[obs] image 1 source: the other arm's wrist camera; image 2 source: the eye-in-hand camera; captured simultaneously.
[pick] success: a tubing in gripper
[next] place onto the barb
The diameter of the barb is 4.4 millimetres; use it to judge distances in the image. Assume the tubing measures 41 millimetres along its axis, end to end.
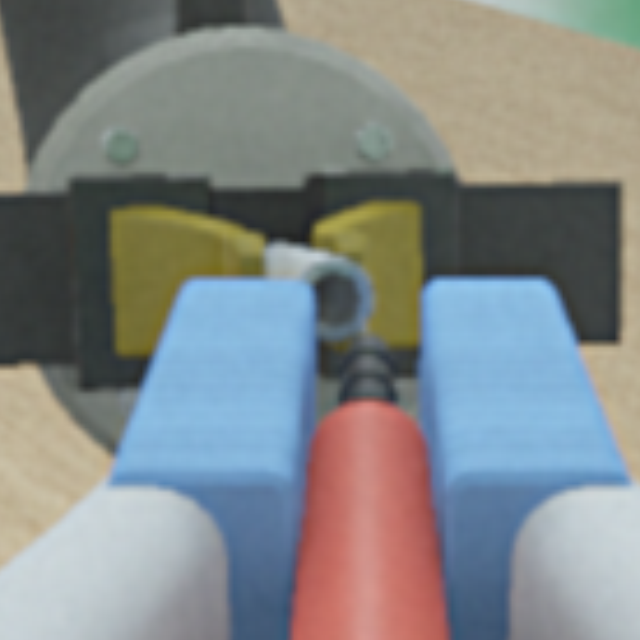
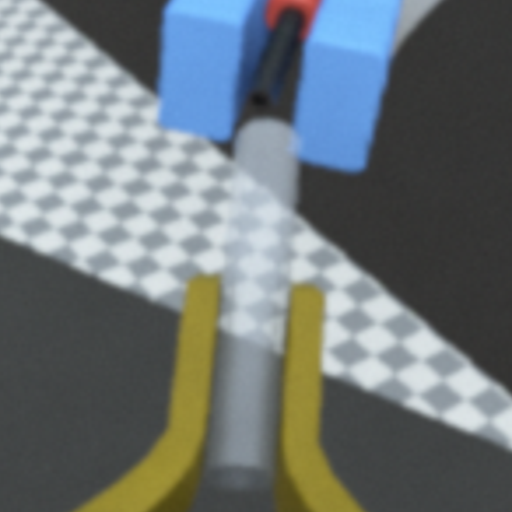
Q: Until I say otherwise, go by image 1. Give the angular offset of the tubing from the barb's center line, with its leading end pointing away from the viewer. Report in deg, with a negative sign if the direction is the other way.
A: -14.5

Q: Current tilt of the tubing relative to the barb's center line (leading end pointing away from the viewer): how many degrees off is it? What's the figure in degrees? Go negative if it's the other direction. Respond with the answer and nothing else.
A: -14.5

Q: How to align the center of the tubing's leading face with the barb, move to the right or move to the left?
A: Right

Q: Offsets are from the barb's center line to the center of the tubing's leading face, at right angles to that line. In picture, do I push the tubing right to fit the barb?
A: Yes

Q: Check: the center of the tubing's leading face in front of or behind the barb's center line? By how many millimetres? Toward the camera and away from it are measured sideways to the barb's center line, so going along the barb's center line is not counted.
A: 1.5 mm in front

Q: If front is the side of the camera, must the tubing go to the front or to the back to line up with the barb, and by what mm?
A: To the back, 1.5 mm.

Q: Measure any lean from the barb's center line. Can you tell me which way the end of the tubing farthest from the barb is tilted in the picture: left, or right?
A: Left

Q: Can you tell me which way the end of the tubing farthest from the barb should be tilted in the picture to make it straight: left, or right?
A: Right
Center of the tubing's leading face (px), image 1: [333, 300]
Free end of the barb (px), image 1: [367, 353]
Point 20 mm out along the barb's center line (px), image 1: [367, 279]
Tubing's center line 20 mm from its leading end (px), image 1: [303, 287]
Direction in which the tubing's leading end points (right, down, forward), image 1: [0.17, 0.16, -0.97]
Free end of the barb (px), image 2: [259, 100]
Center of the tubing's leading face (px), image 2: [268, 137]
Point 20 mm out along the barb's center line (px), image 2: [219, 204]
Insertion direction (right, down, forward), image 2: [0.22, -0.65, 0.73]
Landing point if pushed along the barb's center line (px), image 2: [284, 95]
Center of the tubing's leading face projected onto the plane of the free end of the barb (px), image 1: [331, 334]

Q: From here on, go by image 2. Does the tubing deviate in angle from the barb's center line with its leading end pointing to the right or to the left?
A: Left

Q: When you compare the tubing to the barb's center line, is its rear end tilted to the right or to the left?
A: Right
